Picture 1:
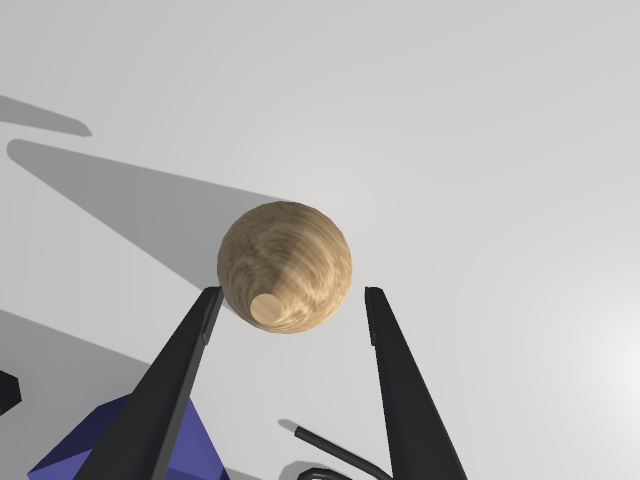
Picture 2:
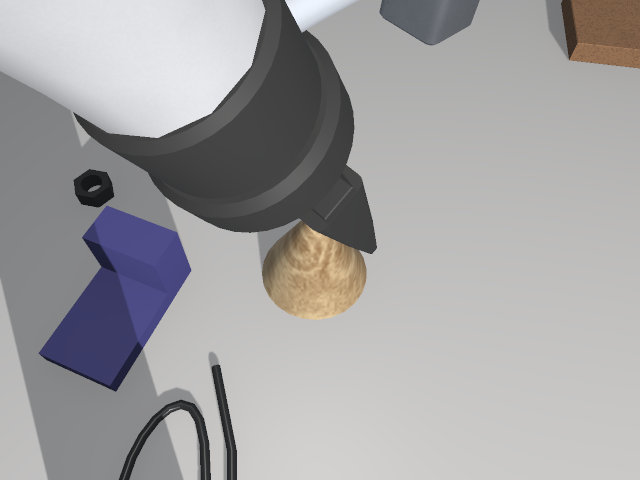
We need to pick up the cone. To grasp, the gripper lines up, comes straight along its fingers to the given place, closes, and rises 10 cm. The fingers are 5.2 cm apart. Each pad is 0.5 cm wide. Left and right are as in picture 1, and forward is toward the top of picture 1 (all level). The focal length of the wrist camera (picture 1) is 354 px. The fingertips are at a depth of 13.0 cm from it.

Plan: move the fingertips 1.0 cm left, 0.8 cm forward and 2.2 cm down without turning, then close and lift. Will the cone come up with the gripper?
No
